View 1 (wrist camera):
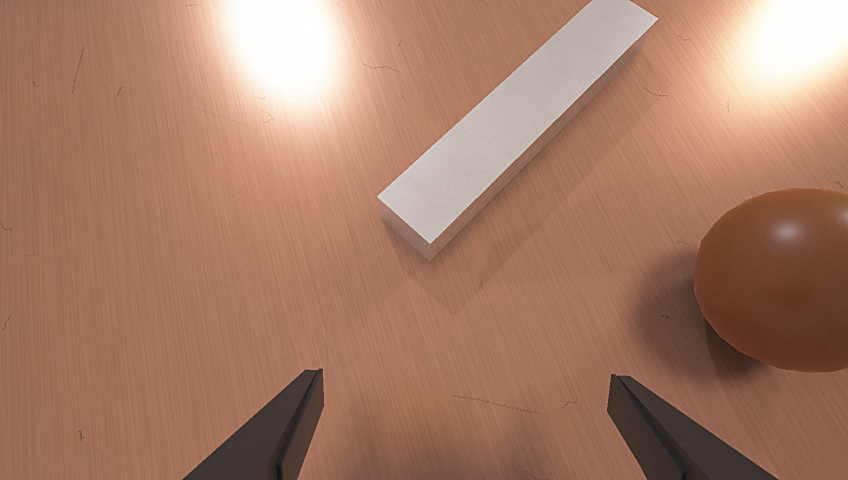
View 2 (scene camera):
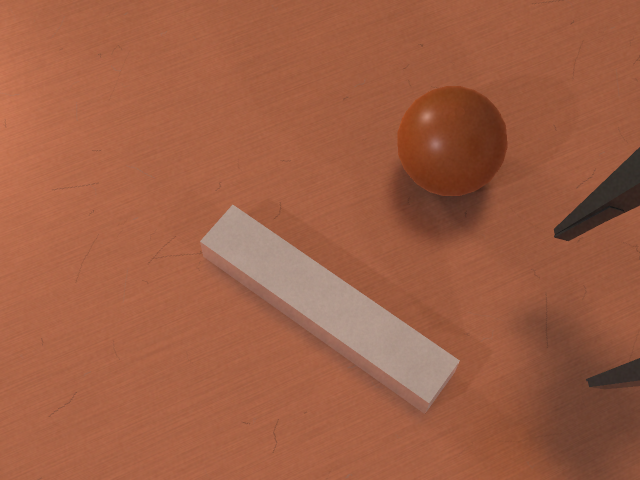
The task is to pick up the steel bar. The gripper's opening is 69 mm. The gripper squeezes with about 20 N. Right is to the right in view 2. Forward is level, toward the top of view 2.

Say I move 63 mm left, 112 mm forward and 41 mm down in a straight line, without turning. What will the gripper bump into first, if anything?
The ball
